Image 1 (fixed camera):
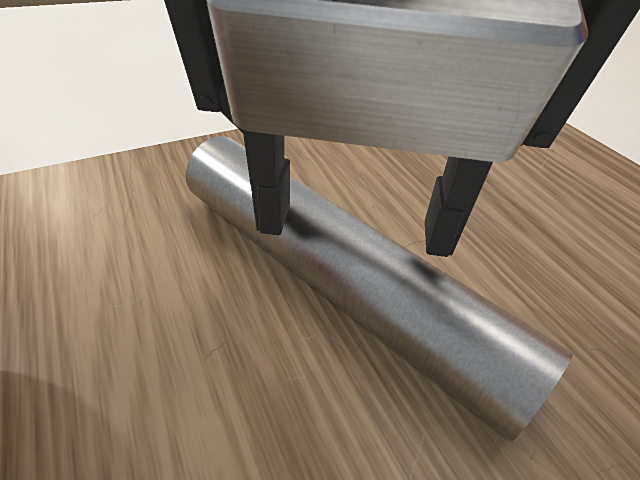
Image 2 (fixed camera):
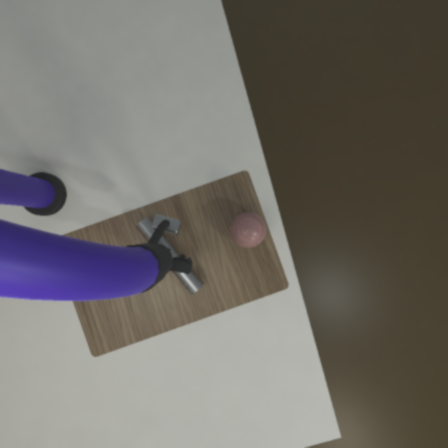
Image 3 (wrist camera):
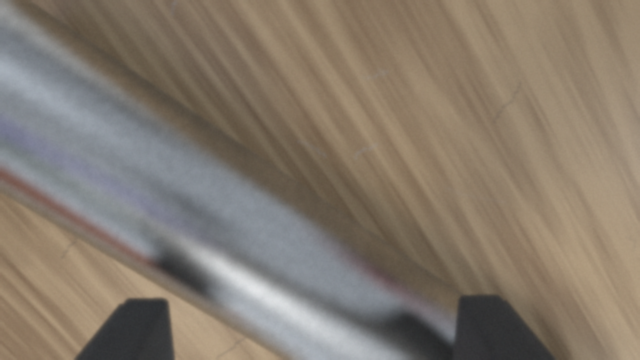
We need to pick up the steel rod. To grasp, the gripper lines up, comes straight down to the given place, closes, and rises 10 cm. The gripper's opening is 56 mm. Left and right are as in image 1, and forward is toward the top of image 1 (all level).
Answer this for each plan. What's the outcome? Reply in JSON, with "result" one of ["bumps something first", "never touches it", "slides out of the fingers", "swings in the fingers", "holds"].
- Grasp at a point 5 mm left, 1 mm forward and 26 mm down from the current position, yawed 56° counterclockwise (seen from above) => {"result": "holds"}
